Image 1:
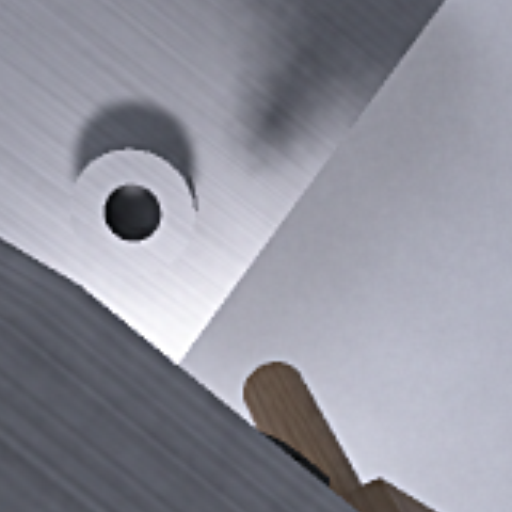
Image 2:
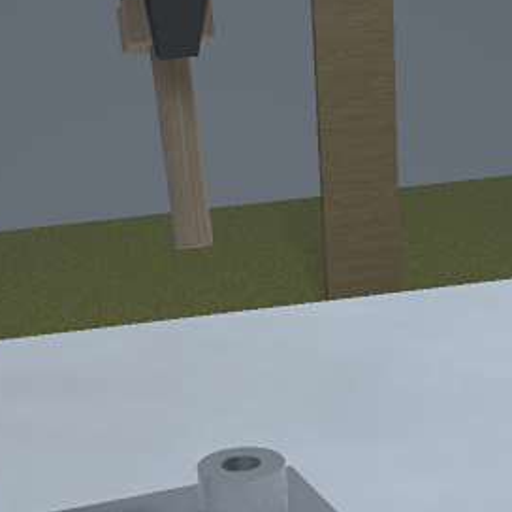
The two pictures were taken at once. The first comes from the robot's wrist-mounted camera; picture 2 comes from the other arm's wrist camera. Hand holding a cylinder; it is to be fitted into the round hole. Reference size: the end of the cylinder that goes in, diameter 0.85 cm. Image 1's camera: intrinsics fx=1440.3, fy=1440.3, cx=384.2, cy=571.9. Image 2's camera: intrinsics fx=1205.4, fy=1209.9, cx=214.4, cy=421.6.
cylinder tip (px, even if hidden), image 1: (273, 389)
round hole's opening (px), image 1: (132, 213)
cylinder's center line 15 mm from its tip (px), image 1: (299, 439)
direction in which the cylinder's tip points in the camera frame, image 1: [-0.28, -0.53, 0.80]
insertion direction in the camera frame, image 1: [-0.10, -0.39, 0.92]
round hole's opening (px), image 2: (240, 463)
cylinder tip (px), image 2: (194, 246)
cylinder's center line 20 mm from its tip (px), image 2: (182, 156)
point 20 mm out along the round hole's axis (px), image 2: (234, 376)
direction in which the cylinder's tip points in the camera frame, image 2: [0.13, 0.99, 0.10]
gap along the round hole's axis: 4.31 cm
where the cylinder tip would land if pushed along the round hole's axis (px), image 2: (210, 424)
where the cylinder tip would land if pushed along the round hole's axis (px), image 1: (265, 317)

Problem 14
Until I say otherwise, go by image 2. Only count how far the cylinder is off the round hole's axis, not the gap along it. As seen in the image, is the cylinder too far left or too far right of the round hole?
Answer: Too far left

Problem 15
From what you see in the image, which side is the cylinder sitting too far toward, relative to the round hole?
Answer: The left

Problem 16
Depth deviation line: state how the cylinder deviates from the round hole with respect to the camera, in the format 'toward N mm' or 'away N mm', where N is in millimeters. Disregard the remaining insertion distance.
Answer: away 25.6 mm

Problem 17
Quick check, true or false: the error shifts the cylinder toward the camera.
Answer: False

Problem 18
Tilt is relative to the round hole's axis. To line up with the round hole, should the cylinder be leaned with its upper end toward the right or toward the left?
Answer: Its upper end should be leaned toward the right.

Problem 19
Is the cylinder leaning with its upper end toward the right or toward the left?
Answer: Its upper end is leaning toward the left.

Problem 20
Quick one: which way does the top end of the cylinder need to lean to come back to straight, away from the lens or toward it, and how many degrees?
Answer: Toward the lens, 15°

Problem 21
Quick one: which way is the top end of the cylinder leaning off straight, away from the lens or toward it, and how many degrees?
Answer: Away from the lens, 15°

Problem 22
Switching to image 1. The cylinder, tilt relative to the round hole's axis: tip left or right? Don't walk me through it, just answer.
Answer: left

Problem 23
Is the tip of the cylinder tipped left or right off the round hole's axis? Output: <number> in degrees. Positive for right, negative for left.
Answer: -11
